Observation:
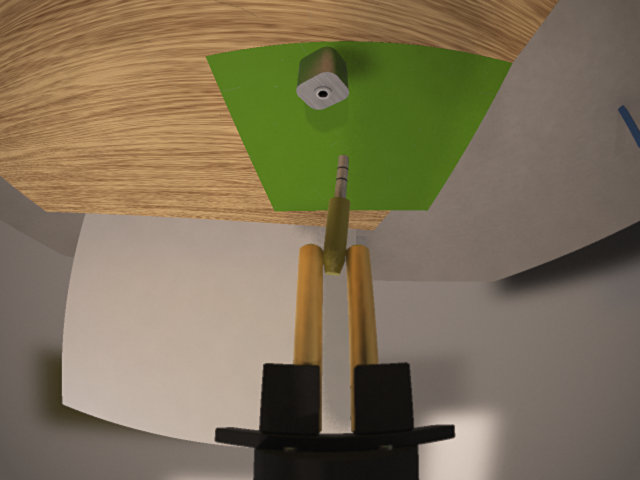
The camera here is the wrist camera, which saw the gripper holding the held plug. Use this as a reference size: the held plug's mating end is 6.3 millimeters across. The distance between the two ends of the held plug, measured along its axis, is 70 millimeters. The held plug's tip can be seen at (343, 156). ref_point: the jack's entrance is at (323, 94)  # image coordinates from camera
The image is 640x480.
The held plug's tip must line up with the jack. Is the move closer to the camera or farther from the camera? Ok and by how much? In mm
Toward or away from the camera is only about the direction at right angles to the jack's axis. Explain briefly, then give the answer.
Tip at (343, 156), jack at (323, 94)
Gap along the axis ≈ 62.8 mm
Pushed straight in, it lands at (340, 88)
Its miss has a component of 5.1 px closer to the camera
Scale that way ≈ 1.01 px/mm
Offset = 5.1 / 1.01 = 5.0 mm
=> 5.0 mm farther

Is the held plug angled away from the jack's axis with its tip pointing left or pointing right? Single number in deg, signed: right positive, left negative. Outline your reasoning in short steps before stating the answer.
Tip at (343, 156)
50 mm back along its center line: (336, 236)
If it were straight, that would be at (346, 236)
The difference has a component of 9.9 px left
At about 1.94 px/mm, that's 9.9 / 1.94 = 5.1 mm
Its back end leans asin(5.1 / 50) = 6° that way, so its tip points right
=> 6

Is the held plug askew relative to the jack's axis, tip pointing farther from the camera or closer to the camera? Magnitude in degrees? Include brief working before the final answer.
If it were straight, the held plug would be seen about 53° from end-on
It's seen about 55° from end-on
Its back end leans 55 - 53 = 2° farther from the camera, so its tip points closer to the camera
=> 2° closer

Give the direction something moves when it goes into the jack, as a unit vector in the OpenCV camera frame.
[0.01, -0.94, 0.34]

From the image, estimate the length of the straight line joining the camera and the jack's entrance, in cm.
21.5 cm

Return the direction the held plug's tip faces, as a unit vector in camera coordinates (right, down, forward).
[0.11, -0.95, 0.31]

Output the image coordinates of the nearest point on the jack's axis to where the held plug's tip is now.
(322, 161)
